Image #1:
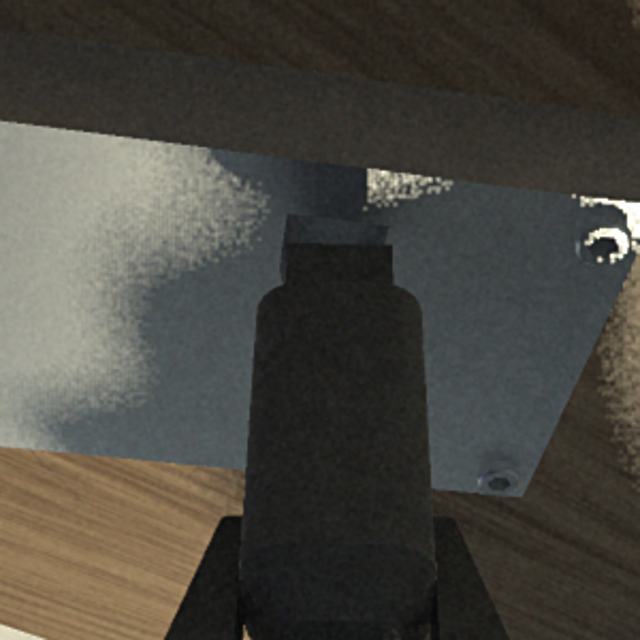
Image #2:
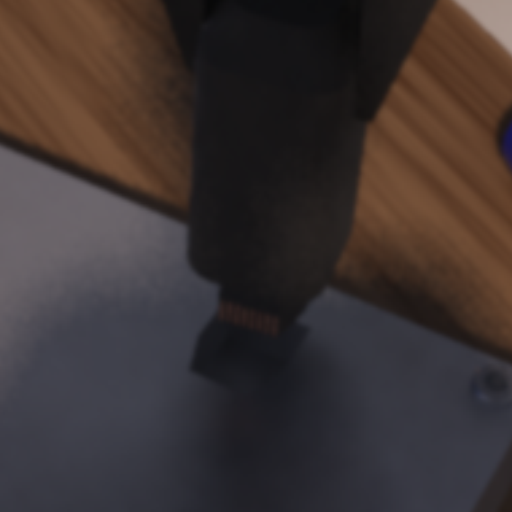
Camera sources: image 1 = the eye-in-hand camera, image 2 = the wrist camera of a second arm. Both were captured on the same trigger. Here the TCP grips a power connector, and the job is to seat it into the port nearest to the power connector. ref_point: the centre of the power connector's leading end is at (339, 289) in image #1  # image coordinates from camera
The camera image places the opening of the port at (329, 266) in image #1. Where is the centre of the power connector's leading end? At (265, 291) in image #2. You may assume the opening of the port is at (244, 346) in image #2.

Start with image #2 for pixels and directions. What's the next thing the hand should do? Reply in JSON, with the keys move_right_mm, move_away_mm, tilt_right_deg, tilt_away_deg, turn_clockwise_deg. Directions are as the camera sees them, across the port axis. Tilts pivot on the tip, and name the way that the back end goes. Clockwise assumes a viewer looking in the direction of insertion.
{"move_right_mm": -2.3, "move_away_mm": -3.0, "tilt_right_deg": 0, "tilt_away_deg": -1, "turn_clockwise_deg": 8}
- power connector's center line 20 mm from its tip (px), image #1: (338, 412)
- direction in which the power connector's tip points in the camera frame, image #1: [0.01, -0.81, 0.59]
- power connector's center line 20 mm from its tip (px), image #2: (276, 184)
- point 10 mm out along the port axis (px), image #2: (248, 297)
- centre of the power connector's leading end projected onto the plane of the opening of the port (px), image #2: (262, 330)
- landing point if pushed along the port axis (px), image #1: (339, 245)
